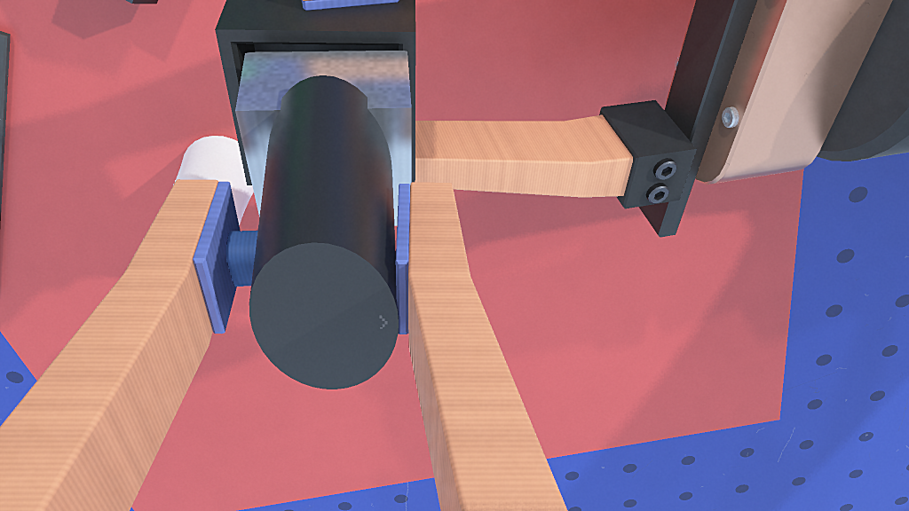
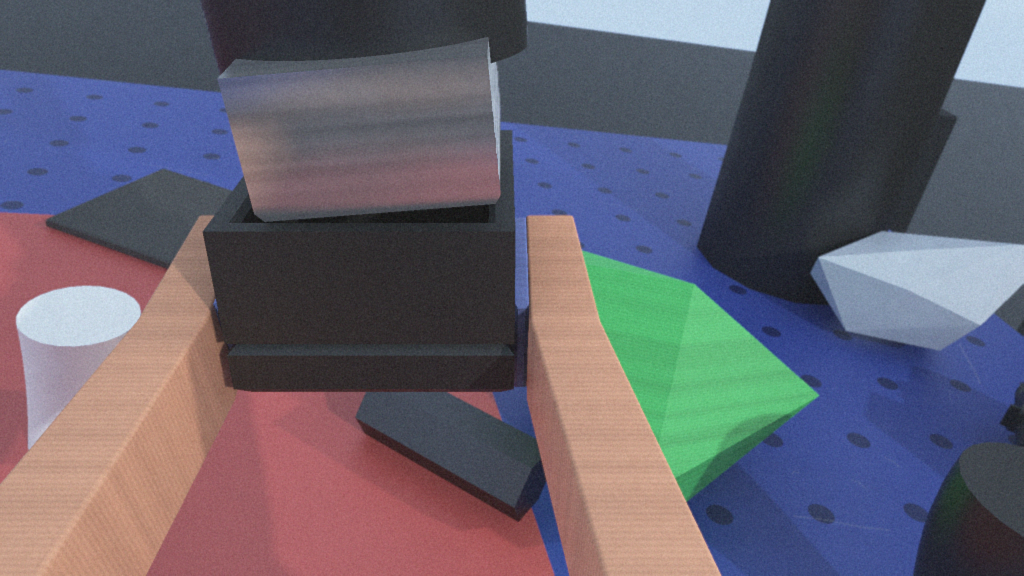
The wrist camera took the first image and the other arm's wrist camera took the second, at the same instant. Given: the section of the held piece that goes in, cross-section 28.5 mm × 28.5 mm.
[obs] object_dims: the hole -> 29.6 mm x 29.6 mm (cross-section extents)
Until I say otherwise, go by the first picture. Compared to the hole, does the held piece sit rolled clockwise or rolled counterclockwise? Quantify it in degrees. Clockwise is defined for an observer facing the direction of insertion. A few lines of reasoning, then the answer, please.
Across its tip, its midline runs from (262, 112) to (403, 110)
Matched to the hole, that would run from (262, 112) to (403, 110)
So it's rolled about 0°
=> 0 deg
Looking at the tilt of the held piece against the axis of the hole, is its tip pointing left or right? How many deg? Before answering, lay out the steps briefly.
Tip at (333, 111)
50 mm back along its center line: (325, 323)
If it were straight, that would be at (308, 305)
The difference has a component of 20.3 px right
At about 6.87 px/mm, that's 20.3 / 6.87 = 3.0 mm
Its tail end leans asin(3.0 / 50) = 3° that way, so its tip points left
=> left, 3 deg
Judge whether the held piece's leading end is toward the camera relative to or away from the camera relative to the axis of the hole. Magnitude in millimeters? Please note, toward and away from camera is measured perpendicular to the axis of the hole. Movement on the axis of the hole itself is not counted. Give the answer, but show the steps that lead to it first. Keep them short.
The first picture: tip at (333, 111), hole at (324, 115)
The second picture: tip at (392, 165), hole at (379, 173)
Let g be the gap along the axis, d the offset away from the first picture's camera, and s the offset to the right in the first picture
s ≈ 1.6 mm
In the first picture it looks -1.0 mm out along the axis: 0.57 g + 0.82 d - 0.01 s = -1.0
In the second picture it looks 0.9 mm out along the axis: 0.93 g + 0.12 d - 0.34 s = 0.9
Solving: g = 1.9 mm, d = -2.5 mm
=> toward, 2.5 mm
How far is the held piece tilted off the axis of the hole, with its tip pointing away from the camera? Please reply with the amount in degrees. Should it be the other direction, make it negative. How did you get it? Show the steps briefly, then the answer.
If it were straight, the held piece would be seen about 34° from end-on
It's seen about 39° from end-on
Its tail end leans 39 - 34 = 5° away from the camera, so its tip points toward the camera
=> -5
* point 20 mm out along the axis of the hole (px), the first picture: (315, 178)
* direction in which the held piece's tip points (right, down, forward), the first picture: [-0.08, -0.76, 0.64]
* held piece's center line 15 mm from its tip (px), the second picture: (373, 51)
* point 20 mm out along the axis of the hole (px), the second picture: (367, 19)
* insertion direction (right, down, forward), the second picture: [0.00, 0.87, 0.49]
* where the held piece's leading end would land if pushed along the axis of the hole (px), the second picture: (393, 179)
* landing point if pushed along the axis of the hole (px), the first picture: (334, 105)
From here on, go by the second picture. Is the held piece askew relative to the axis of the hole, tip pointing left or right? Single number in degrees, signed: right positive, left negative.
5
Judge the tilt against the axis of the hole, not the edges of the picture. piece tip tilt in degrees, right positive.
5
